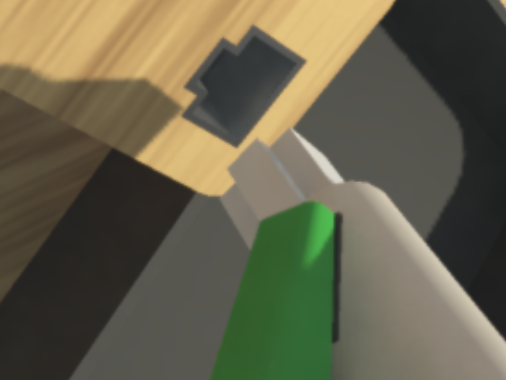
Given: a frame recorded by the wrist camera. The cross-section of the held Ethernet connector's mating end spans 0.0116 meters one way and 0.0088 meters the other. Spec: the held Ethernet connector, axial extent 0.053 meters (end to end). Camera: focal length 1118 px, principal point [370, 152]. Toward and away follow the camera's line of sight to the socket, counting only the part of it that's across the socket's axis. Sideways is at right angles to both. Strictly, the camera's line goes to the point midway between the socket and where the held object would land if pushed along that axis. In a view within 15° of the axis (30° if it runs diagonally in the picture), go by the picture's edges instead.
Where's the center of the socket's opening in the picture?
[244, 88]

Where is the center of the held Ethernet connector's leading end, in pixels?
[271, 175]

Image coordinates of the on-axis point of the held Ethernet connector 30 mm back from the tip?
[380, 335]

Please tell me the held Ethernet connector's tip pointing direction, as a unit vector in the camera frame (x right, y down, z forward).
[-0.42, -0.50, 0.76]

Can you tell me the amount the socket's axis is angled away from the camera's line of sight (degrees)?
34.1 degrees

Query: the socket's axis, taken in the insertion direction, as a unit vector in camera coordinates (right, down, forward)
[-0.42, -0.50, 0.76]

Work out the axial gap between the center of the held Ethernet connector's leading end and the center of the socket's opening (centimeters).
1.27 cm

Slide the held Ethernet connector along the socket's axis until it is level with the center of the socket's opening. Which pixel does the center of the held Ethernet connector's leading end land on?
[236, 123]

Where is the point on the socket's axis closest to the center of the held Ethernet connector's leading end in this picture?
[281, 138]

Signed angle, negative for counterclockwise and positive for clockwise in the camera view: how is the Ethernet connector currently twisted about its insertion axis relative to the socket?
6.8°

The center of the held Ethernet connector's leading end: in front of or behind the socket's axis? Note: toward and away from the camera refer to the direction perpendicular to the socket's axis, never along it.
behind

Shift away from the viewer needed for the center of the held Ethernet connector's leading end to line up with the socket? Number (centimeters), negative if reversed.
-0.36

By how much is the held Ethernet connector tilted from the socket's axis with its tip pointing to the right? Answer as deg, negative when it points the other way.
0.0

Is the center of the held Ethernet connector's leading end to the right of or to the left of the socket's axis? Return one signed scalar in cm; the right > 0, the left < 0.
-0.34
